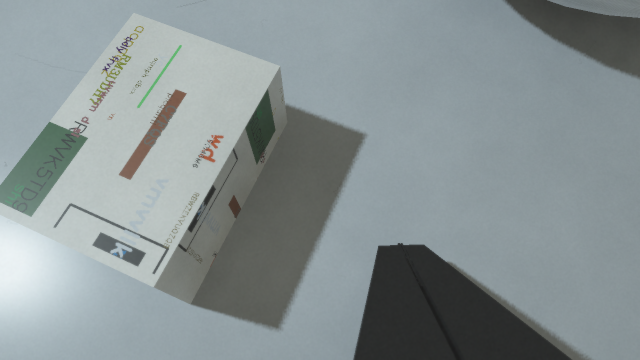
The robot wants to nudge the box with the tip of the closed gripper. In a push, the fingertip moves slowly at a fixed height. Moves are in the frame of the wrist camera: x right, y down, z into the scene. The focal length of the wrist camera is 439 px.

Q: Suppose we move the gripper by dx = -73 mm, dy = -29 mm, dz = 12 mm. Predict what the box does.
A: It slides along with almost no turn.
